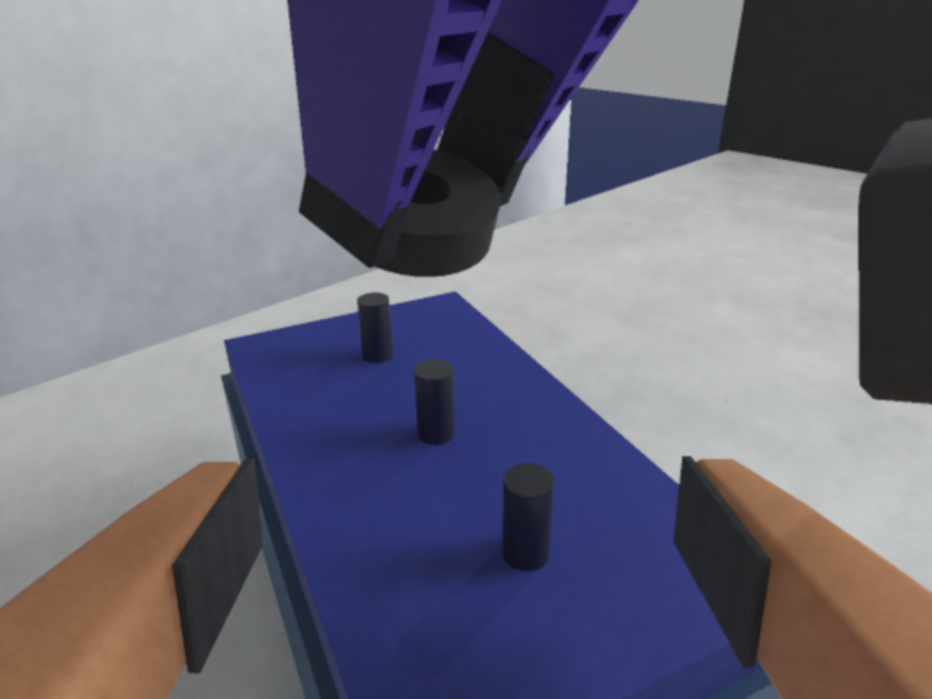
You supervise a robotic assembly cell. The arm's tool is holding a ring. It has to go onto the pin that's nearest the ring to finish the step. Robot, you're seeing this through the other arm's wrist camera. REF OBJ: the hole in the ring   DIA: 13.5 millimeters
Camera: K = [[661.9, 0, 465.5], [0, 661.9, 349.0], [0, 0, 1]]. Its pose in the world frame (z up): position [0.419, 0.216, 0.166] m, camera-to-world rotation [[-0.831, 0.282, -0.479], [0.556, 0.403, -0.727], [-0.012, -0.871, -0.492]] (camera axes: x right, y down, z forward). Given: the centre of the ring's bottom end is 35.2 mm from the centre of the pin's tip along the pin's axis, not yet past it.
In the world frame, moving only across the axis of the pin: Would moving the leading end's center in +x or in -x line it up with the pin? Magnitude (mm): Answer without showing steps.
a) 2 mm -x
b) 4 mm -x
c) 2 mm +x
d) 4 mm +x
a

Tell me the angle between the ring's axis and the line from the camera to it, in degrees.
56 degrees

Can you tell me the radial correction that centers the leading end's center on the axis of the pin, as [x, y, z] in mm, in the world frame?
[-1.7, 3.4, 0.0]

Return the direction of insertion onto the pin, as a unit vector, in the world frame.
[0.00, 0.00, -1.00]

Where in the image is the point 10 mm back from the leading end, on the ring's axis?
(418, 188)

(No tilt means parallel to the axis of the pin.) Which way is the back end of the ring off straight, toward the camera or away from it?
Toward the camera, by 15°.

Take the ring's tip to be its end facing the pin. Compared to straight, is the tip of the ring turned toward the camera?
No

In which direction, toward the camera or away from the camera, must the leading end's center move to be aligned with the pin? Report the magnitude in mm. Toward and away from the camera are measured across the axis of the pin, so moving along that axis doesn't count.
Toward, 2 mm

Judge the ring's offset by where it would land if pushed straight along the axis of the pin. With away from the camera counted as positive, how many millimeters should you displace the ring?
-2 mm

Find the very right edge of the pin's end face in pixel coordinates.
(453, 368)

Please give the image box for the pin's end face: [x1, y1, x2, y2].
[413, 359, 453, 379]

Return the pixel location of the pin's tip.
(433, 369)

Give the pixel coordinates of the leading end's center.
(413, 228)

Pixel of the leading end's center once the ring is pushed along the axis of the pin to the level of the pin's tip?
(420, 365)

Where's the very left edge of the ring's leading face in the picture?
(332, 220)

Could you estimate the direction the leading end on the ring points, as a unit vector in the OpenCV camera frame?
[-0.17, 0.71, 0.69]

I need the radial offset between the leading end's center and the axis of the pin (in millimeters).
4 mm
